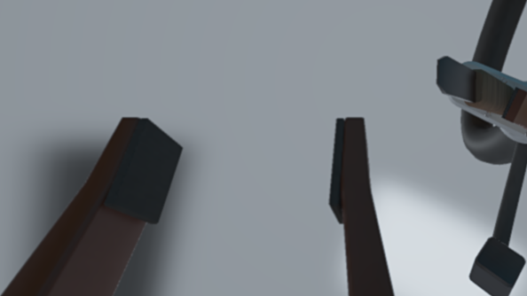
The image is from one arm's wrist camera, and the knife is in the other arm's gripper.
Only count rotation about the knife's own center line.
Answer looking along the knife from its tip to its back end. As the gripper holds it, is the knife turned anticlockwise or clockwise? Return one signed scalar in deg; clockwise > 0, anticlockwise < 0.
-25

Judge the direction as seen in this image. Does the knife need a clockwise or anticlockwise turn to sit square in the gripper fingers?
clockwise

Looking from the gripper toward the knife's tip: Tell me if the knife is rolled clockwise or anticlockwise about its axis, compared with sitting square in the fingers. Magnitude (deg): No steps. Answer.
25 degrees clockwise
